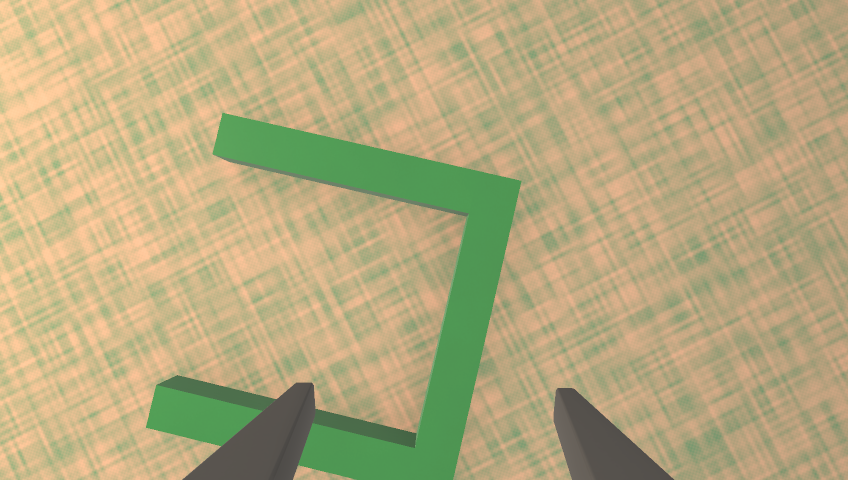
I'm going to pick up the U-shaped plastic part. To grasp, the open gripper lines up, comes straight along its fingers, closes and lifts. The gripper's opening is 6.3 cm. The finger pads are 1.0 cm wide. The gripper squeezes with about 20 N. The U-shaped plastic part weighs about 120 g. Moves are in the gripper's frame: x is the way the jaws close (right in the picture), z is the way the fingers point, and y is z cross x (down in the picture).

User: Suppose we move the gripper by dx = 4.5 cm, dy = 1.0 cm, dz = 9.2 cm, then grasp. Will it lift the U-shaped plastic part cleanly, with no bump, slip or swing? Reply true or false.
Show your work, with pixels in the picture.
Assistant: Open fingertips: (466, 292) and (612, 294)
Their height above the table: 1.6 cm
Way in: a finger hits the U-shaped plastic part at (459, 303).
Answer: false
